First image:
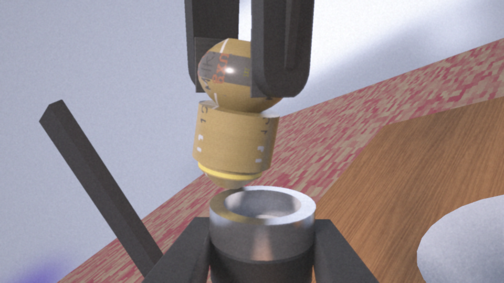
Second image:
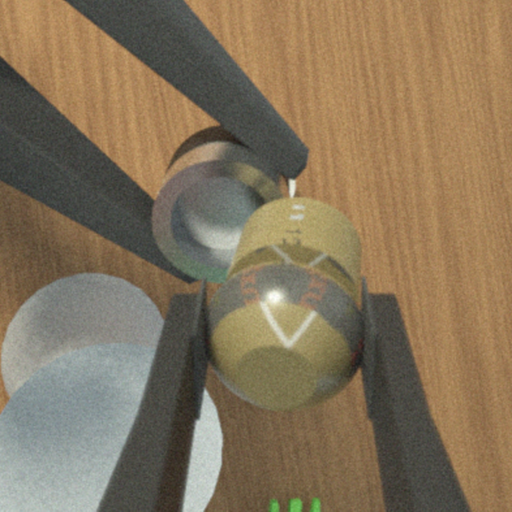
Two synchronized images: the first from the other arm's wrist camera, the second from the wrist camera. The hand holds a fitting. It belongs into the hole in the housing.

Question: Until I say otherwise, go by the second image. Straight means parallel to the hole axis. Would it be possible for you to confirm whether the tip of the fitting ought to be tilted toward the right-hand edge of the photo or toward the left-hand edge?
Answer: It ought to be tilted toward the left-hand edge.

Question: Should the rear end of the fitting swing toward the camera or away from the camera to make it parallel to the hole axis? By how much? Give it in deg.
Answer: toward, 6°

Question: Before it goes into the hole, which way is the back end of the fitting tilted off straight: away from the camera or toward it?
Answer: The back end is tilted 6° away from the camera.
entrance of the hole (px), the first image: (262, 202)
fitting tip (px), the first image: (227, 183)
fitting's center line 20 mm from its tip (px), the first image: (236, 126)
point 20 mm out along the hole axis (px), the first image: (263, 136)
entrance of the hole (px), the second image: (221, 223)
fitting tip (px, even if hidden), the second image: (304, 228)
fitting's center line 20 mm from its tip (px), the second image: (294, 281)
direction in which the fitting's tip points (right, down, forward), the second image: [0.13, -0.46, 0.88]
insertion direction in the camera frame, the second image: [0.00, -0.38, 0.92]
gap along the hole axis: 0.9 mm
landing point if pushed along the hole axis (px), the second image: (304, 226)
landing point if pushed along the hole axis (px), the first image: (227, 186)

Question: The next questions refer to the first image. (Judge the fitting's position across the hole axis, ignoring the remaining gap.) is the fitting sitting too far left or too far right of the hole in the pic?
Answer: too far left

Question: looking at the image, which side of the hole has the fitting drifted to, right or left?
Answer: left
